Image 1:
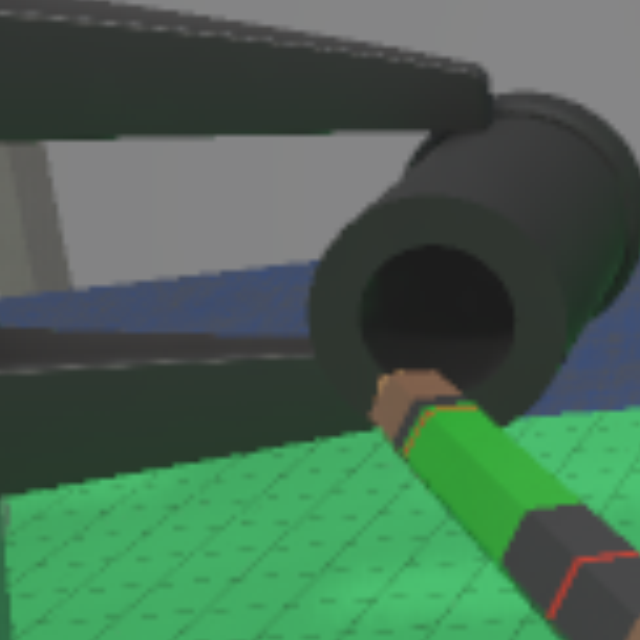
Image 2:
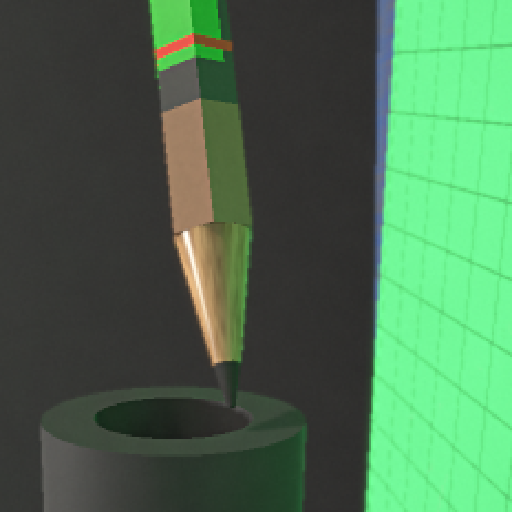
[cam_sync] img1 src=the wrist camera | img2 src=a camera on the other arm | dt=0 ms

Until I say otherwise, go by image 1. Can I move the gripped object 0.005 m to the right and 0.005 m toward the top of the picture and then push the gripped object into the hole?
No. Swing the gripped object's back end 24 degrees to the left and 5 degrees toward the bottom of the picture, pivoting on its leading end. Then make that move, and push it straight in.
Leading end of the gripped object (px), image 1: (382, 378)
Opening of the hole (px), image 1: (437, 320)
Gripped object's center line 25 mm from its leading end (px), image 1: (439, 435)
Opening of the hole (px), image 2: (173, 416)
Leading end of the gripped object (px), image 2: (231, 407)
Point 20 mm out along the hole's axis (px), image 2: (172, 180)
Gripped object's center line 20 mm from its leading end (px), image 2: (206, 178)
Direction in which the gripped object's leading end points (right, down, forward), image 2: [0.10, 0.99, -0.13]
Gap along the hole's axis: 0.002 m
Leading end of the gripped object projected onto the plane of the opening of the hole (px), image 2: (231, 430)
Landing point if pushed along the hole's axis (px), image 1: (388, 371)
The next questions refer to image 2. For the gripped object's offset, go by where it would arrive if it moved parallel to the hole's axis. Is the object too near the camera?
Yes
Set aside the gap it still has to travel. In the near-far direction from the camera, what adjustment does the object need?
Move it farther from the camera.
